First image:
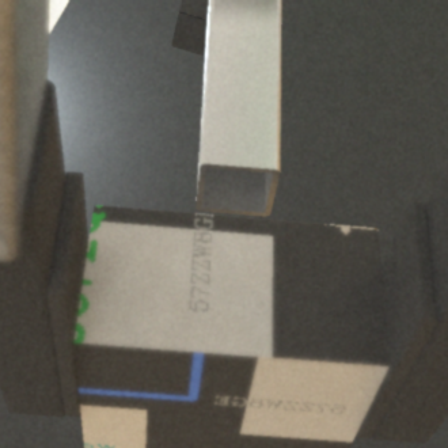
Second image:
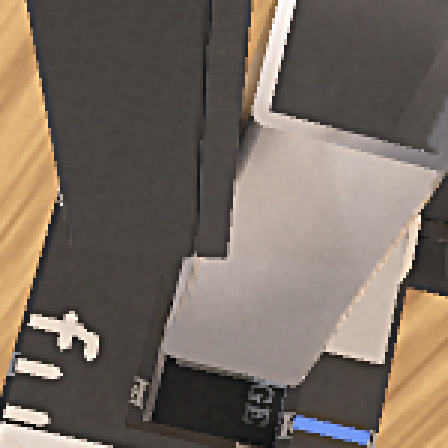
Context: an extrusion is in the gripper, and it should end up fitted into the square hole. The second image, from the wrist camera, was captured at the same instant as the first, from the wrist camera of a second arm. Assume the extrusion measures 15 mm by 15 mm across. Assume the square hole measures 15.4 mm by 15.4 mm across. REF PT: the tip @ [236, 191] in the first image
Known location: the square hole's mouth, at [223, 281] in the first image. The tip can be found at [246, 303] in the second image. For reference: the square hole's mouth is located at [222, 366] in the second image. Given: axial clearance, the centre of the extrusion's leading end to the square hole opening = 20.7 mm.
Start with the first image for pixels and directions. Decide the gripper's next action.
Tilt the extrusion's back end 5° further from the camera, pivoting on its tip. Move the extrusion 1.7 mm to the left and 1.4 mm further from the camera. Then slide it straight in.
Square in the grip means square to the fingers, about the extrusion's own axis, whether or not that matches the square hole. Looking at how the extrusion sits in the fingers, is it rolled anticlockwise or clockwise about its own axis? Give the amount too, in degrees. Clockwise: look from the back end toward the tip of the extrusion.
8° clockwise
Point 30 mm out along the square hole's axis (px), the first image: [228, 160]
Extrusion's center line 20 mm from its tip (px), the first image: [239, 111]
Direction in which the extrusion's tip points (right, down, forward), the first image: [-0.04, 0.89, -0.45]
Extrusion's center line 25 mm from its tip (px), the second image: [281, 233]
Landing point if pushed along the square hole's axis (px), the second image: [238, 355]
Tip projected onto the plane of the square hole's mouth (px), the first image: [233, 277]
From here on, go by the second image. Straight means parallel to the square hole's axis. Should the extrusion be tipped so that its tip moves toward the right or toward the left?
Its tip should move toward the right.
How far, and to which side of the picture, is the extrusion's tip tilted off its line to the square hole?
5° to the left
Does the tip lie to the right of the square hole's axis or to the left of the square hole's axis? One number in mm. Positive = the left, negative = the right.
-1.6
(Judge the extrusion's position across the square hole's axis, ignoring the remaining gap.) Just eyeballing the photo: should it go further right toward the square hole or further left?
It should go further left.
